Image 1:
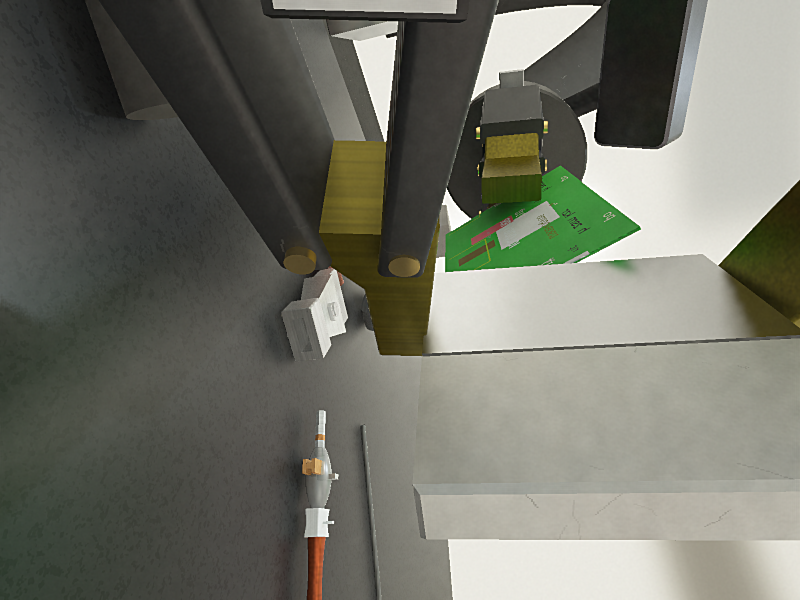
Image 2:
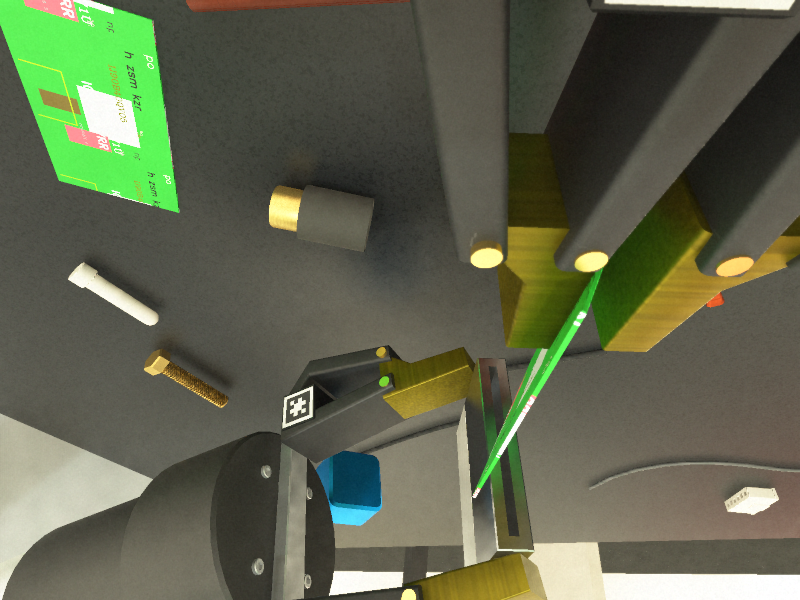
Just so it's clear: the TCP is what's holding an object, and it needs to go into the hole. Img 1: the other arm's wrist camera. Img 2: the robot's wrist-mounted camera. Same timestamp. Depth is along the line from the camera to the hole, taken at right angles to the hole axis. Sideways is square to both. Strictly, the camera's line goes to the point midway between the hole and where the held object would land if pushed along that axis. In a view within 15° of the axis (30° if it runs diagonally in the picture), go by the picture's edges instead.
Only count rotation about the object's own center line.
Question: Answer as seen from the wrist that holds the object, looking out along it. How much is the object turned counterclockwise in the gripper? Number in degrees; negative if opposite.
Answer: -27
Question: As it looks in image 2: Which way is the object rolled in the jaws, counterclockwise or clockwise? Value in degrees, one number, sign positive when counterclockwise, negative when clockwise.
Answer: -27
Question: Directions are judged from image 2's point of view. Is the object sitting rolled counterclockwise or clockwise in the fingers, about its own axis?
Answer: clockwise
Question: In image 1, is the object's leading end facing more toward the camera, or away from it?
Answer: toward
